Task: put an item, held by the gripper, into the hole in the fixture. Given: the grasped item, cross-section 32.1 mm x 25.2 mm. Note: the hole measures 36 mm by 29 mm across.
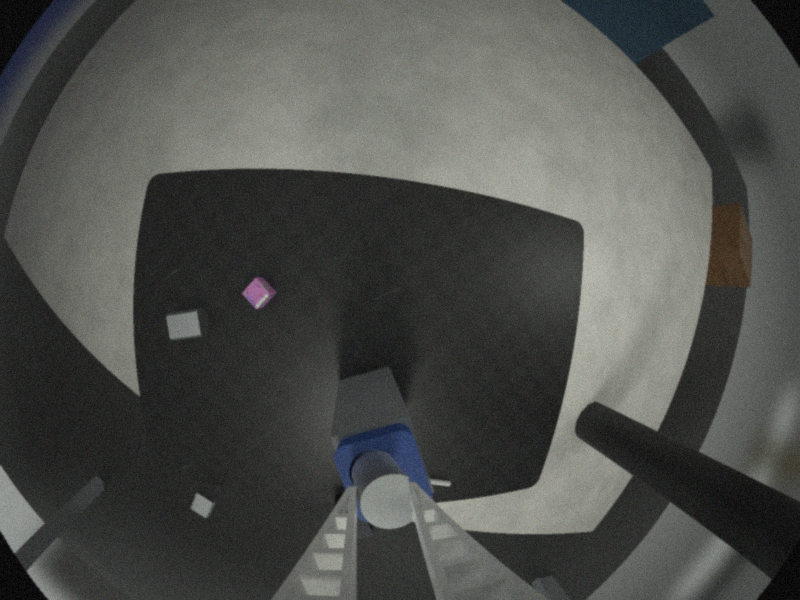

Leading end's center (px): (376, 473)
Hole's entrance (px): (375, 473)
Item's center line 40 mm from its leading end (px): (389, 496)
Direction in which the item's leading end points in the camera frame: [-0.25, 0.25, 0.94]
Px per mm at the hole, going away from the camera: 1.3
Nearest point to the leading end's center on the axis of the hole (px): (375, 475)
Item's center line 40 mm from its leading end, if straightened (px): (377, 501)
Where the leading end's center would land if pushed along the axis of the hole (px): (376, 470)

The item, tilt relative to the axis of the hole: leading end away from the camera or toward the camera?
Away

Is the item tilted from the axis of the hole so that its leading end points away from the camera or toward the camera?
Away

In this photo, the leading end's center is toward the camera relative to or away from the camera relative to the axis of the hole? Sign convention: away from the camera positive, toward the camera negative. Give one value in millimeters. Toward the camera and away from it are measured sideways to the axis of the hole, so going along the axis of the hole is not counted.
-1.7

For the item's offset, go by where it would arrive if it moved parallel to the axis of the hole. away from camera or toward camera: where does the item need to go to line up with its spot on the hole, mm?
away from camera, 1.7 mm

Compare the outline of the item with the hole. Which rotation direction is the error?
Clockwise

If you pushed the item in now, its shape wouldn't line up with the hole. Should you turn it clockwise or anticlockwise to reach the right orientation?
Turn it anticlockwise.
